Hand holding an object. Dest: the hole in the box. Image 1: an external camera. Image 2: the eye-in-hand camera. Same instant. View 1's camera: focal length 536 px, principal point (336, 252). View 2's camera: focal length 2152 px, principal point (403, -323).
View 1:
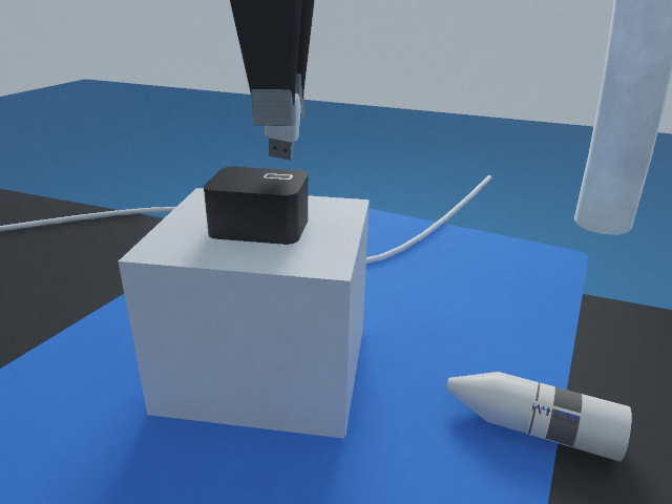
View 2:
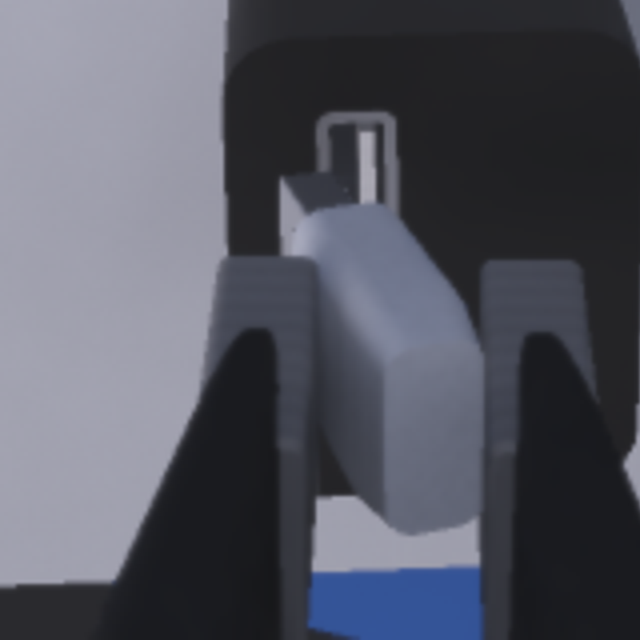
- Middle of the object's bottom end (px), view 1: (280, 156)
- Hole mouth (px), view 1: (278, 176)
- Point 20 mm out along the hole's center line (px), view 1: (277, 138)
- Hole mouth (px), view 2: (357, 184)
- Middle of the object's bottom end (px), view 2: (306, 240)
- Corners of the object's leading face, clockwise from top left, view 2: (278, 176), (330, 169), (333, 303), (282, 311)
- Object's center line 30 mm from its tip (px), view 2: (416, 409)
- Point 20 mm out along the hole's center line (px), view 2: (365, 317)
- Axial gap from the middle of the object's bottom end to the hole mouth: 9.4 mm
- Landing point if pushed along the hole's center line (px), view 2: (305, 182)
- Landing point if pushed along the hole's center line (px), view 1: (281, 173)

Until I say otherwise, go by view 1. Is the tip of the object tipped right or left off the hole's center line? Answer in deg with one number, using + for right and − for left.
-4

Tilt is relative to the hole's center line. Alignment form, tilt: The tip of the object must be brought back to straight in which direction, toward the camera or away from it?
The tip must be brought back 16° toward the camera.

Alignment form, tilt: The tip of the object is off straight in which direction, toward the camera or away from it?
The tip is off straight by 16° away from the camera.

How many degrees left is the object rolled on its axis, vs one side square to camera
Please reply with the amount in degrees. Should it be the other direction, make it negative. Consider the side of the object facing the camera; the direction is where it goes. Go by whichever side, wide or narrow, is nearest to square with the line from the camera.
13

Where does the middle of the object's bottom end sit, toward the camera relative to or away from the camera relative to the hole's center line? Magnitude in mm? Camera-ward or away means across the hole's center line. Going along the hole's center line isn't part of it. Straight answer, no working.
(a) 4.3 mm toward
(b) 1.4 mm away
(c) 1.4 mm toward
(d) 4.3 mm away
d

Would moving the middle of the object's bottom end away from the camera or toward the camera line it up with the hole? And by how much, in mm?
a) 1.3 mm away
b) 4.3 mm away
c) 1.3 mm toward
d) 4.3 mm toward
d

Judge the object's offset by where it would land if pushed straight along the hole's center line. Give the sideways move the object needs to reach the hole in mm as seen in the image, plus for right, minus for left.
-1.5 mm

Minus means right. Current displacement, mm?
-1.5 mm
